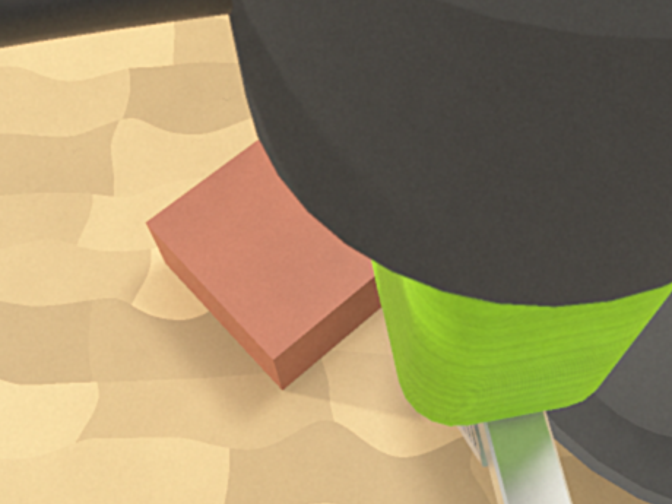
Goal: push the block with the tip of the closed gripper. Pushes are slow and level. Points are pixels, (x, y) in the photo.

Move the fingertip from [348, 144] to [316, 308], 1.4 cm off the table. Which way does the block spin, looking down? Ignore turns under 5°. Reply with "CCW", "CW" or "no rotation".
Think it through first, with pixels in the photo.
In the photo, it goes mostly down.
The center of mass is at [277, 258].
The push's line passes right of the center of mass.
Pushing down, right of the center of mass, turns it clockwise.
Answer: CW
